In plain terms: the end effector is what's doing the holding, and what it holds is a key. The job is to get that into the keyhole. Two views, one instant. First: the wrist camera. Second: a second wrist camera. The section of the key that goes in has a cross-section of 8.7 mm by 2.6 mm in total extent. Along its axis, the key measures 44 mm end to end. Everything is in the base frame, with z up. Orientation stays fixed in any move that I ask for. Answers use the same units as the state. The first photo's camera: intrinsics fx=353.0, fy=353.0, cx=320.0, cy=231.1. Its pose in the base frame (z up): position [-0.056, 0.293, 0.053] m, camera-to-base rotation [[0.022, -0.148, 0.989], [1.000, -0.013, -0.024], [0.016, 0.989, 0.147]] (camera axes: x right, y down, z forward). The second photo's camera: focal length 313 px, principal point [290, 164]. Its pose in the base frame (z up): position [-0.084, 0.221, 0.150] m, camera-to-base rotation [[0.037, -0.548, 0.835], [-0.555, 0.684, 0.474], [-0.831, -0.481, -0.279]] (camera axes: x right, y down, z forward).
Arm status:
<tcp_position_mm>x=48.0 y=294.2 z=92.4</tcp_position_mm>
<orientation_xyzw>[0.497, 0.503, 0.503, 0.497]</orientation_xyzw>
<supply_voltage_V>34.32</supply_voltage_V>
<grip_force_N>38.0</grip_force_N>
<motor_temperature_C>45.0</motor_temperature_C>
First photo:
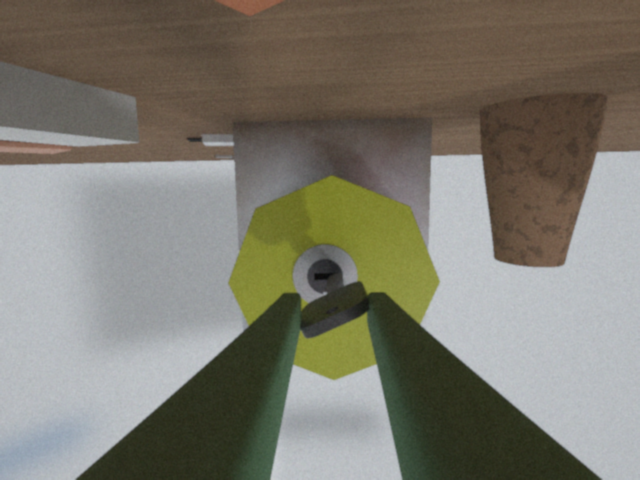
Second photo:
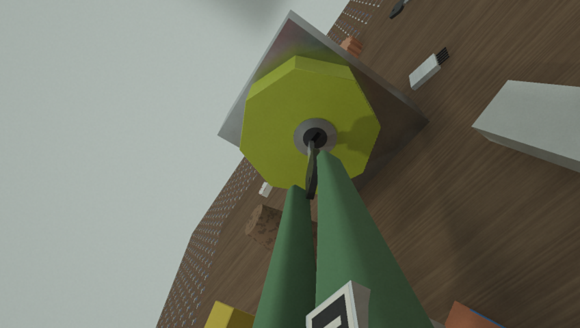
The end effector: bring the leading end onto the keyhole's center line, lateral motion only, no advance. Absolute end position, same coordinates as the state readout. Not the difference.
x=48.0 y=290.6 z=91.9
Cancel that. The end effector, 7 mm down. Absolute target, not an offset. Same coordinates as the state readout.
x=48.0 y=294.2 z=85.4
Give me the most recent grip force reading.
38.0 N
